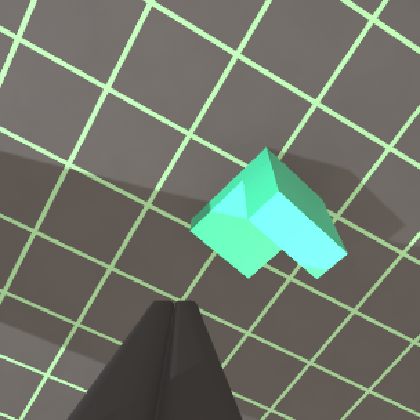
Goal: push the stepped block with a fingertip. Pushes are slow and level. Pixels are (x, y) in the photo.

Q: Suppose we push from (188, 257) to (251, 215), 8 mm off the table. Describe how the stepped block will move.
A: It slides along with almost no turn.
